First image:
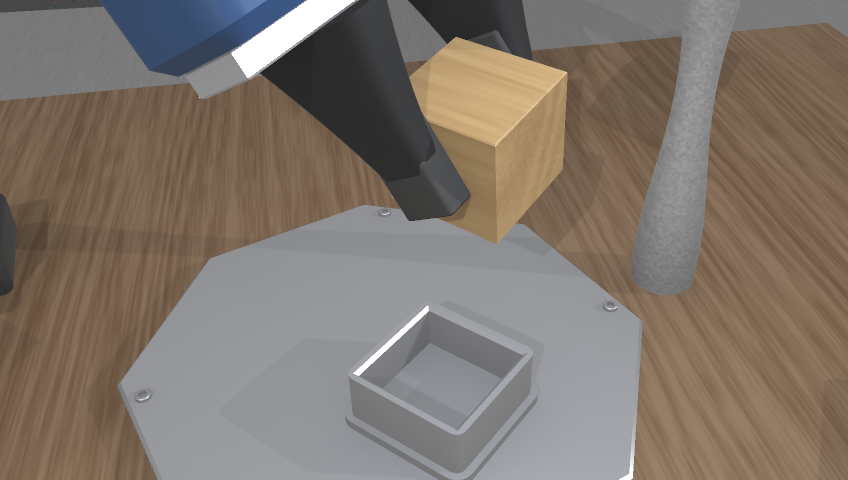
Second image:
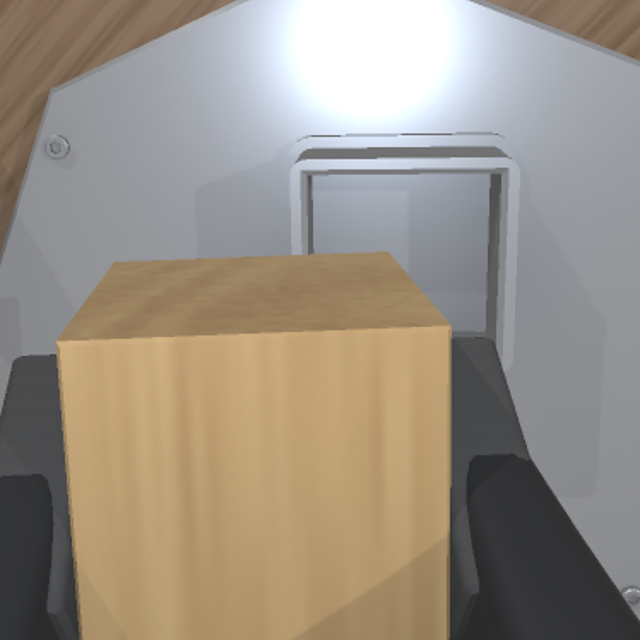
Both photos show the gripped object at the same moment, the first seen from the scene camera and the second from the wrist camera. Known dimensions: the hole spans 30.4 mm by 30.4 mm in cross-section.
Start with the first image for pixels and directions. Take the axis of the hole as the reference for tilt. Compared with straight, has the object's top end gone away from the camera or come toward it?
Toward

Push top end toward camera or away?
away

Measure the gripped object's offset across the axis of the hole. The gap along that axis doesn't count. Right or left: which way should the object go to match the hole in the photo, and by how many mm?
Left, 9 mm

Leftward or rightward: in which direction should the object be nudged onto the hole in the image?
Leftward

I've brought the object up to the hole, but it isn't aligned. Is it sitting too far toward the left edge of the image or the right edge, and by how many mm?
The right edge, 9 mm

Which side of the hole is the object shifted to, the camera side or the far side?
The far side, 15 mm.

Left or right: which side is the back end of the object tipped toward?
Left

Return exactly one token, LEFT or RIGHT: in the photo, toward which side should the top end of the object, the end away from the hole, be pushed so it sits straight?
RIGHT

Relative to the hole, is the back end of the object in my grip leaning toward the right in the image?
No
